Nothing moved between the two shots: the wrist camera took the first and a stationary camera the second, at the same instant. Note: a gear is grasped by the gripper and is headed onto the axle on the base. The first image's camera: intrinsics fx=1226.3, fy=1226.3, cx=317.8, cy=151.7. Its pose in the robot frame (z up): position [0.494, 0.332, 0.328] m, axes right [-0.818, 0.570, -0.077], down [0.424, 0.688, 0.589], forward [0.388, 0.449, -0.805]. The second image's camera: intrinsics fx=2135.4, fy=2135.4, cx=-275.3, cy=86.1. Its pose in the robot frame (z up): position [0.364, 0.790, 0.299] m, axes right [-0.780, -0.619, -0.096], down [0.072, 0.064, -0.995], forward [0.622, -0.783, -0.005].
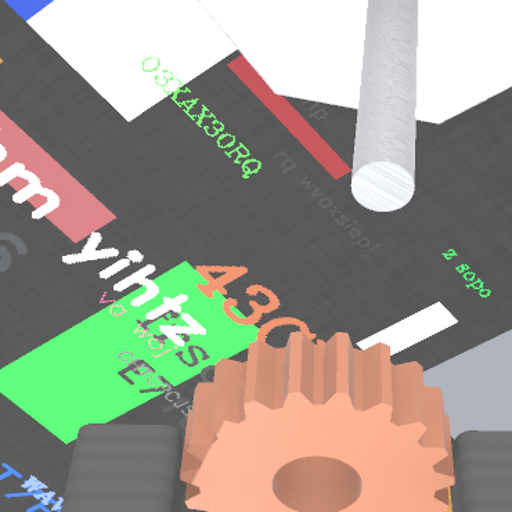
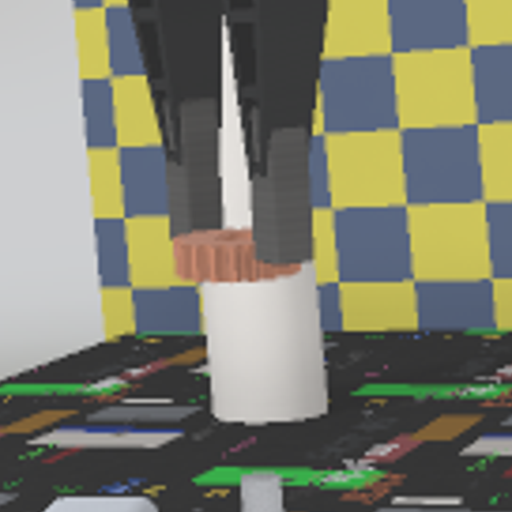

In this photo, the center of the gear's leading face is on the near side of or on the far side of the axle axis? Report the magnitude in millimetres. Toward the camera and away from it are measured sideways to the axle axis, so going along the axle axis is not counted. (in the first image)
2 mm to the near side
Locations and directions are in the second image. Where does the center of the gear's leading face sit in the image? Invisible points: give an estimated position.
(237, 272)
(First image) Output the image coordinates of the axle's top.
(382, 187)
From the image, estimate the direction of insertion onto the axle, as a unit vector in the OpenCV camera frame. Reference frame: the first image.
[0.08, -0.59, 0.80]
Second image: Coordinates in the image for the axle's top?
(259, 476)
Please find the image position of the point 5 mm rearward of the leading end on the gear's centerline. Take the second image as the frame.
(236, 247)
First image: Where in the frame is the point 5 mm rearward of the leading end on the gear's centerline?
(317, 467)
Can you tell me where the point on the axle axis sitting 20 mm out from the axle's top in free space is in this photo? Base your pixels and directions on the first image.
(376, 301)
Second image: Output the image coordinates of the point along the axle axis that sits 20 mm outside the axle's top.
(250, 374)
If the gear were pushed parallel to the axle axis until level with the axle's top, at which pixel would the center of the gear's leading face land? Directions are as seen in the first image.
(343, 171)
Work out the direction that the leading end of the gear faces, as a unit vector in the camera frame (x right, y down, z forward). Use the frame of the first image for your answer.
[0.01, -0.59, 0.81]
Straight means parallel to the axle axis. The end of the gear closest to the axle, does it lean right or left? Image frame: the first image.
It leans left.
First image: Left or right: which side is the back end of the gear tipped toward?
Right
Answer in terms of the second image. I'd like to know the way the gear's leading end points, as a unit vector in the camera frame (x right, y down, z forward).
[0.08, 0.99, 0.07]
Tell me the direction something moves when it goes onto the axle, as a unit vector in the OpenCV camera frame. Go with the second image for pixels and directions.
[0.10, 1.00, 0.01]
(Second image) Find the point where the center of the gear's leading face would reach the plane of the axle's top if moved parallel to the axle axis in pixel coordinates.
(256, 471)
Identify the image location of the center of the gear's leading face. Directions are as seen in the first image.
(318, 424)
